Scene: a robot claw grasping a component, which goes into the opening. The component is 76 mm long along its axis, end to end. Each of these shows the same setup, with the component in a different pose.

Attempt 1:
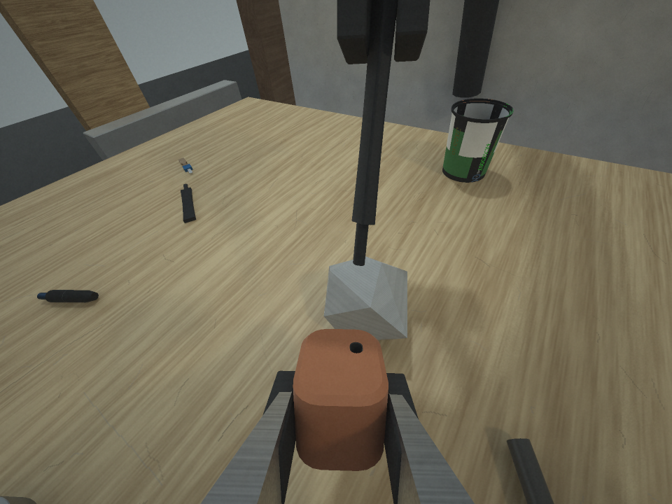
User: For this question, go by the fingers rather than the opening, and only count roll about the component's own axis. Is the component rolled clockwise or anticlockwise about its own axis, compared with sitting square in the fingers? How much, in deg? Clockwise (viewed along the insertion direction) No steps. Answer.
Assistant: 22 deg anticlockwise
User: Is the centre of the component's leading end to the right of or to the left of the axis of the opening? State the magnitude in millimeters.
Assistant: 0.1 mm left
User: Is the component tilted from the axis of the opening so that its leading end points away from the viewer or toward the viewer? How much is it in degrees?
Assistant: 8 deg toward
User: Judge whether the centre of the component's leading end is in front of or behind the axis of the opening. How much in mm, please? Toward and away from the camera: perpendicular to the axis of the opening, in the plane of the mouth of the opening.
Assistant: 3.3 mm behind
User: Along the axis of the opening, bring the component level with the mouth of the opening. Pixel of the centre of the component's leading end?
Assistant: [356, 341]
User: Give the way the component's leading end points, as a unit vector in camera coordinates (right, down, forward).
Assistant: [-0.08, 0.98, 0.18]

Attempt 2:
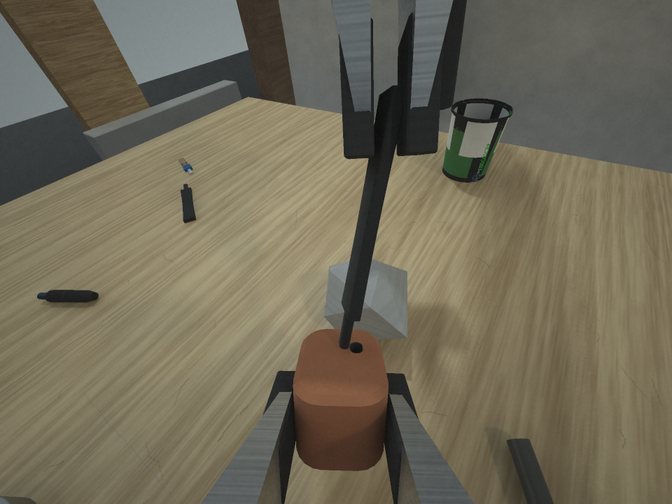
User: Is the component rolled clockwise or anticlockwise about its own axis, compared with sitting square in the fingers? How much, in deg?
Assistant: 14 deg anticlockwise
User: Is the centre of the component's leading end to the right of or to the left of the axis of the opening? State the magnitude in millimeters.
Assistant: 4.2 mm left
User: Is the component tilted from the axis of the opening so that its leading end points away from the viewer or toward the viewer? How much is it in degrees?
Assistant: 1 deg toward
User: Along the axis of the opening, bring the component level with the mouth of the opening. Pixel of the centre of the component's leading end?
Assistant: [343, 347]
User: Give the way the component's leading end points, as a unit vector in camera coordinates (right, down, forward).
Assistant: [-0.16, 0.94, 0.29]

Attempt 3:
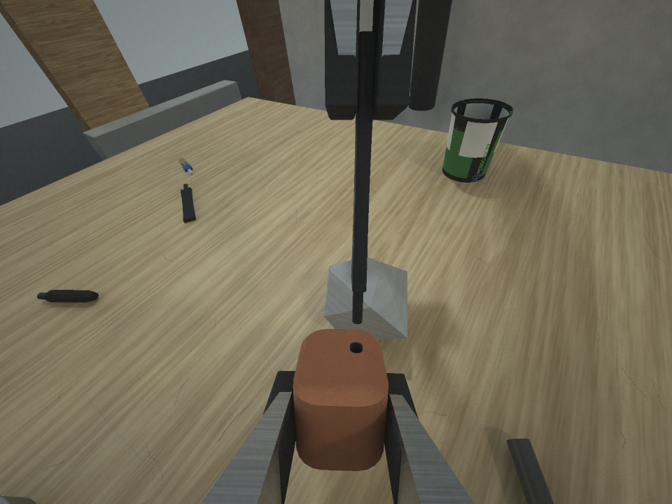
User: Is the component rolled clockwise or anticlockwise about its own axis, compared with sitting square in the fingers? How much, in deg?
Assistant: 0 deg
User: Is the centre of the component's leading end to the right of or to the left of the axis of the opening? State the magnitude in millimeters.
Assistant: 0.0 mm
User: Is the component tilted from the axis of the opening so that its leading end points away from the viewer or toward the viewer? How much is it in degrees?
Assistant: 0 deg
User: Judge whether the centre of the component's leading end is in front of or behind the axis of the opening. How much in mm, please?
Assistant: 0.0 mm
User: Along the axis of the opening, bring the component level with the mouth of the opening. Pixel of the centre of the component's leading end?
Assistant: [356, 347]
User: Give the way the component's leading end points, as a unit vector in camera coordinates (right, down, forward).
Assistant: [0.00, 0.95, 0.30]

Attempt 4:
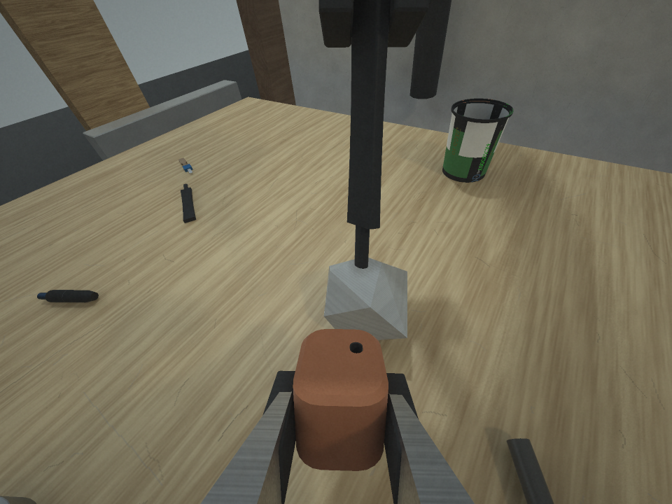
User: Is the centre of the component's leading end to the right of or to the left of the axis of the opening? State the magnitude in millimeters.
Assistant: 0.7 mm right
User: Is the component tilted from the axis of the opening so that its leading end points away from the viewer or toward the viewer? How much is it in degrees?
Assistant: 0 deg
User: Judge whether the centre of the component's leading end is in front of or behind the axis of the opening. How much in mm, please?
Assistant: 1.5 mm behind
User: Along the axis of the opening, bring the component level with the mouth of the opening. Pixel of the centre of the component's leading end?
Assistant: [358, 344]
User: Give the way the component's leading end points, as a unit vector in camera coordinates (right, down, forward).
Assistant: [0.00, 0.95, 0.30]

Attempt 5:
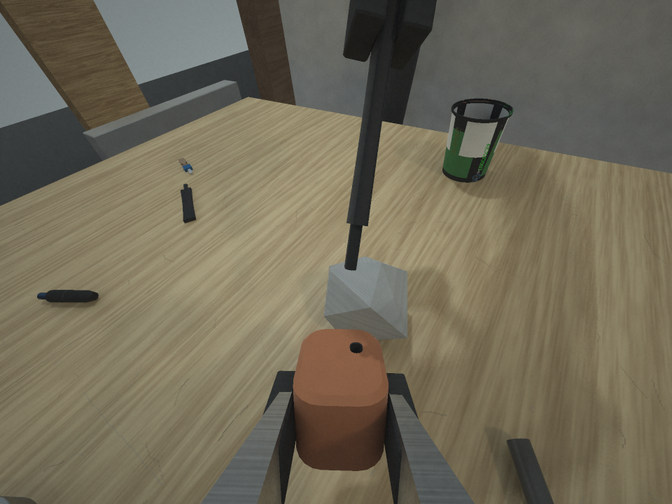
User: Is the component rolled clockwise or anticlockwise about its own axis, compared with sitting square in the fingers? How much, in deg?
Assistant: 0 deg
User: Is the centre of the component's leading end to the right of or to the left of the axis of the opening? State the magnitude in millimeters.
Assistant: 2.6 mm left
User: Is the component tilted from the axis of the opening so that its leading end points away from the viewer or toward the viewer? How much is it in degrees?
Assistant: 11 deg toward
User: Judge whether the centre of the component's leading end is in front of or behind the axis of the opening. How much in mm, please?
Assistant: 3.5 mm in front
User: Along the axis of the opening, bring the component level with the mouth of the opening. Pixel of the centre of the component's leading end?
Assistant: [348, 353]
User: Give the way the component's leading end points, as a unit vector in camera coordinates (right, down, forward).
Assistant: [-0.13, 0.98, 0.12]

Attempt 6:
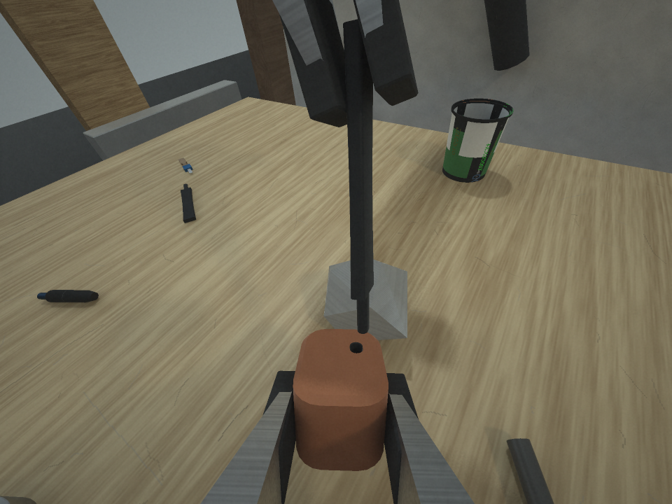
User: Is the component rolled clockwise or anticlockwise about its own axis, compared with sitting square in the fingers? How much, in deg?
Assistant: 0 deg
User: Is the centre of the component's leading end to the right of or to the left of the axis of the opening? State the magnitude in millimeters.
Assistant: 2.0 mm right
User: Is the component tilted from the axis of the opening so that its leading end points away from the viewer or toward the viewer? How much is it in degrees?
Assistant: 0 deg
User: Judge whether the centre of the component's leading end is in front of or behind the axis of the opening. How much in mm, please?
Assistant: 5.2 mm in front
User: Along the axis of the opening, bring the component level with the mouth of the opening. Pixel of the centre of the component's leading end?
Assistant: [362, 358]
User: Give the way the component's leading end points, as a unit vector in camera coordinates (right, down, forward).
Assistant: [0.04, 0.95, 0.30]

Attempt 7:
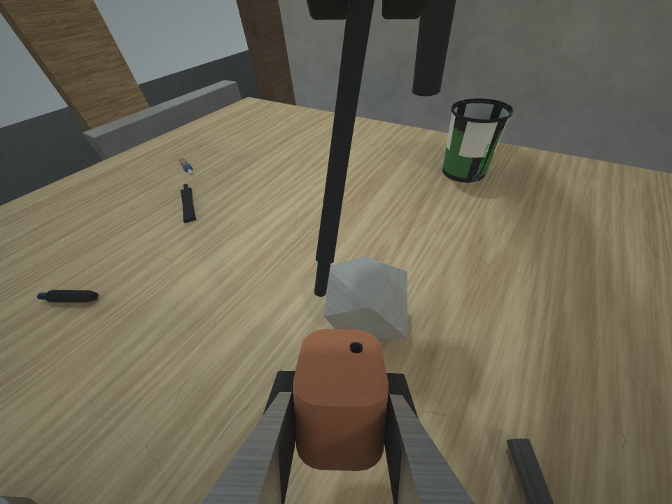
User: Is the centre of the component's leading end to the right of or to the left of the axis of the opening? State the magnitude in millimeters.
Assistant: 10.8 mm left
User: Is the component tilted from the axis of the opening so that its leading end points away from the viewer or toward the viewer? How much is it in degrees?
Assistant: 13 deg away
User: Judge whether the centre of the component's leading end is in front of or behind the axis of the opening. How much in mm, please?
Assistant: 11.5 mm in front
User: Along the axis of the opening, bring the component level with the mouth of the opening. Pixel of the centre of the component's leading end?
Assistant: [321, 371]
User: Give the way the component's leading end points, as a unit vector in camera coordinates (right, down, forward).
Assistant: [-0.14, 0.85, 0.50]

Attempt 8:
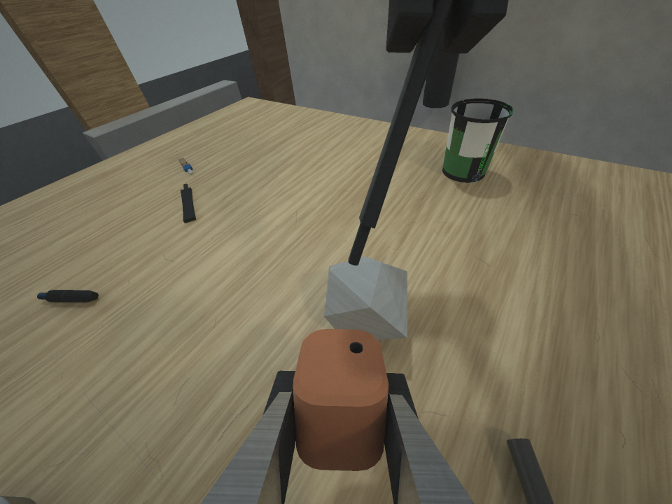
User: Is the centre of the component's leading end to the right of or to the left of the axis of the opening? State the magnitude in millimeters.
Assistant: 1.8 mm left
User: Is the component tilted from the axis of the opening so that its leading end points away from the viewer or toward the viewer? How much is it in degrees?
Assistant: 2 deg toward
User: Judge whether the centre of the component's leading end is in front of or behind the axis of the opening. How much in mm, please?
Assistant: 0.8 mm behind
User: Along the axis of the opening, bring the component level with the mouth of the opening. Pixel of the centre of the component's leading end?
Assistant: [350, 345]
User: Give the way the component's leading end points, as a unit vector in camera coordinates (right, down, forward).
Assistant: [-0.29, 0.91, 0.29]
